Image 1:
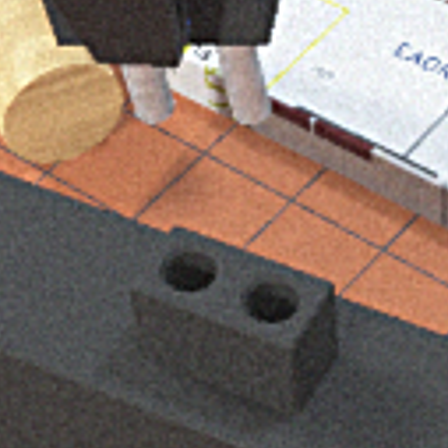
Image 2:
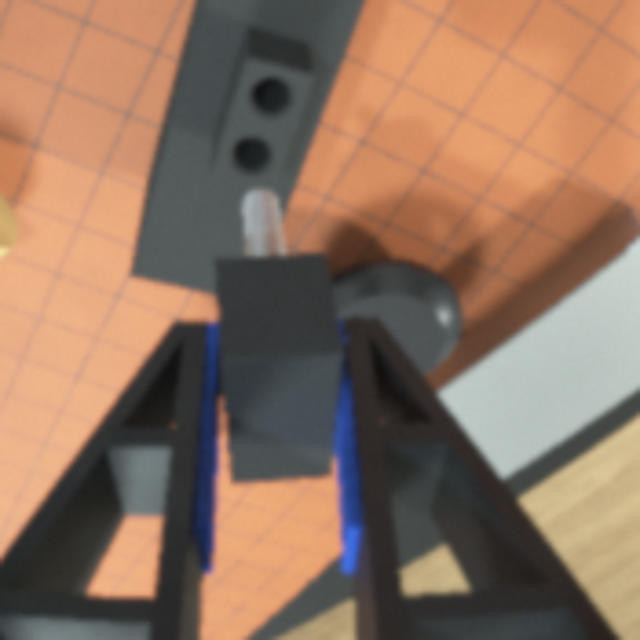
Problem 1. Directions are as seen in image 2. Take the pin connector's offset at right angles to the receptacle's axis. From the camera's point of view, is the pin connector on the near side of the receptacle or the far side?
The far side.
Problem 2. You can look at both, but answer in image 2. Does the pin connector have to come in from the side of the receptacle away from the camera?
Yes
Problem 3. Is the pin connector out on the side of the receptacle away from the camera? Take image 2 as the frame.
Yes
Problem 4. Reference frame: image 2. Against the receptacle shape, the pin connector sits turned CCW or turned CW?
CCW
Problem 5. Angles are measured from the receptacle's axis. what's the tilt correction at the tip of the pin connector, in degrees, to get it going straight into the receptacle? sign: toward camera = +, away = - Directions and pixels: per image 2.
-6.2°
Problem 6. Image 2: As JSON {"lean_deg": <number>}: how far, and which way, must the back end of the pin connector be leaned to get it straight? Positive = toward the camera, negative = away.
{"lean_deg": 6.2}
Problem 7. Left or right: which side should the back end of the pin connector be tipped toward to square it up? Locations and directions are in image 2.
Left
